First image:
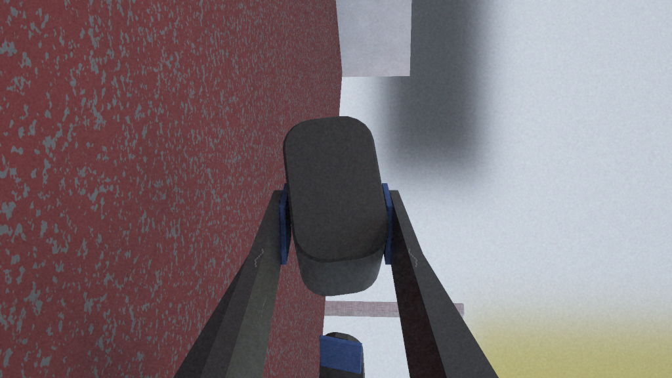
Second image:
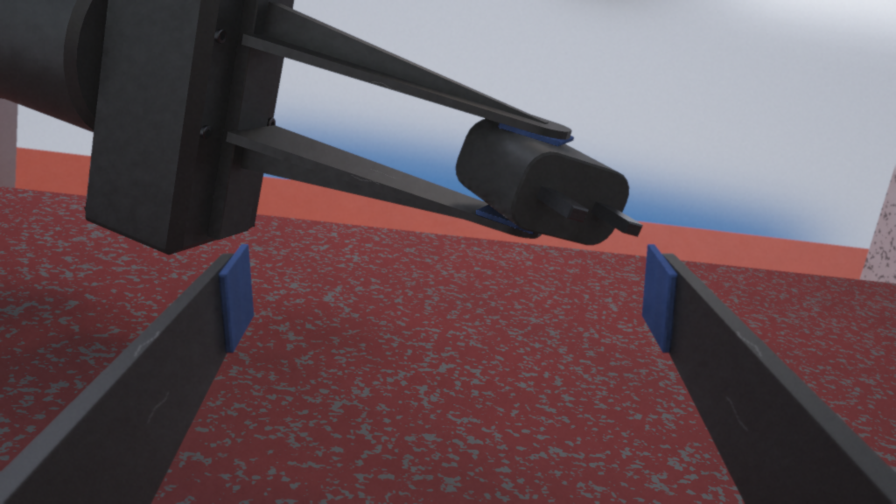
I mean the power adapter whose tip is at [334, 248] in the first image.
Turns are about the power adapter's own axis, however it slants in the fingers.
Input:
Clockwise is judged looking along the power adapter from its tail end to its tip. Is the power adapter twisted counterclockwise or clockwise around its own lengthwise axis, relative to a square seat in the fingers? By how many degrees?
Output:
8° counterclockwise

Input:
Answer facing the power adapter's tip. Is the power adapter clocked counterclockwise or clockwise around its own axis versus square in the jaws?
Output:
Clockwise
